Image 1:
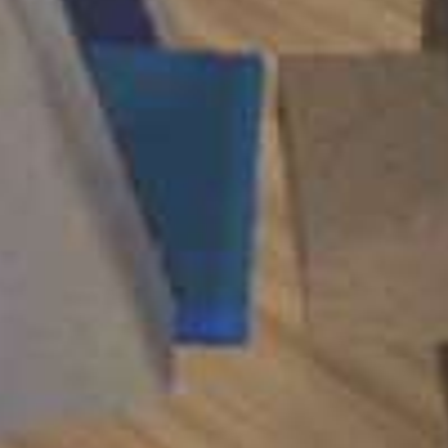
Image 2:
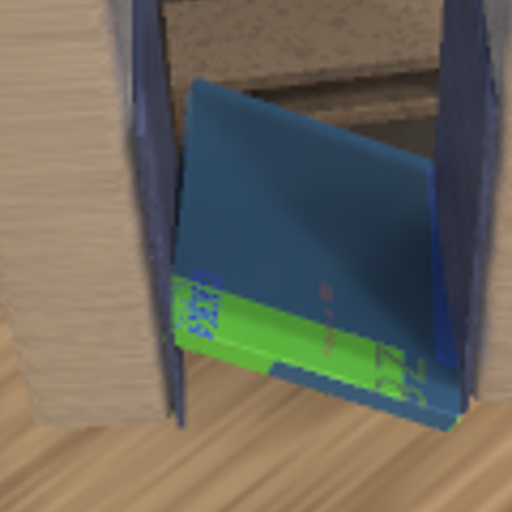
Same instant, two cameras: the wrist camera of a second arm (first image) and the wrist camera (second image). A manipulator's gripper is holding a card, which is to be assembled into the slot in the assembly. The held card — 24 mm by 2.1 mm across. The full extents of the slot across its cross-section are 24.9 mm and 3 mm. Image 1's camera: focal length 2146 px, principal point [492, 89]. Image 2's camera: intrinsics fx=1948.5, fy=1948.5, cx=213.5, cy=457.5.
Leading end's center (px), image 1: [255, 195]
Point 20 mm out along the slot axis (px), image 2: [362, 236]
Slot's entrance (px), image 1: [292, 192]
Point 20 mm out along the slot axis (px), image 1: [22, 201]
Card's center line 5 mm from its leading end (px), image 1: [190, 193]
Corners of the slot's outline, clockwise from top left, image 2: [191, 99], [475, 66], [475, 95], [195, 127]
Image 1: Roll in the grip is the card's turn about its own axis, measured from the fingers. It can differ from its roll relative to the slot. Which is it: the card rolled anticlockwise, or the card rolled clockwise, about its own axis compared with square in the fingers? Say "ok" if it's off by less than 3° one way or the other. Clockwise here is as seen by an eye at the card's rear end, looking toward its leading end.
Clockwise
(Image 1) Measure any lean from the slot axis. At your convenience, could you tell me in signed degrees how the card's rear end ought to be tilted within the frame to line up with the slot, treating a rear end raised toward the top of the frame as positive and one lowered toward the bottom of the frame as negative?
-4.0°
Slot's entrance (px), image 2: [334, 97]
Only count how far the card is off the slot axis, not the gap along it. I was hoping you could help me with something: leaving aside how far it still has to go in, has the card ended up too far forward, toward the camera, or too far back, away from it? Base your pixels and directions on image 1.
back
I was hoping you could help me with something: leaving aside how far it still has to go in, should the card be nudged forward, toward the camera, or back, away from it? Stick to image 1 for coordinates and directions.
forward
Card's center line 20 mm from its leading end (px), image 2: [315, 277]
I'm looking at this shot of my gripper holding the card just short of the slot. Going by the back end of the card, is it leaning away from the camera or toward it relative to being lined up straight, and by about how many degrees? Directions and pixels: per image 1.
Away from the camera, 6.1°
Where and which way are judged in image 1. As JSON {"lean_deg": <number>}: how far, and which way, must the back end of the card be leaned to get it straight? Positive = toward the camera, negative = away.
{"lean_deg": 6.1}
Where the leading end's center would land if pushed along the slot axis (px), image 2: [316, 113]
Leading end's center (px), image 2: [319, 130]
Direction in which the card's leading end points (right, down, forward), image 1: [1.00, 0.04, 0.07]
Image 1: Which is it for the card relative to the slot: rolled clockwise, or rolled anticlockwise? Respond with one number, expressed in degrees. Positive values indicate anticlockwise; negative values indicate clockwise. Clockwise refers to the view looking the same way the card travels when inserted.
-26.0
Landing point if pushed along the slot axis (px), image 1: [289, 194]
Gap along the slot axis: 2.6 mm
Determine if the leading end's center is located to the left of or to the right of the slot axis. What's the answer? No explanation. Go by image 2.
Left
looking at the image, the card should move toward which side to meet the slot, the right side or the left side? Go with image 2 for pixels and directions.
the right side
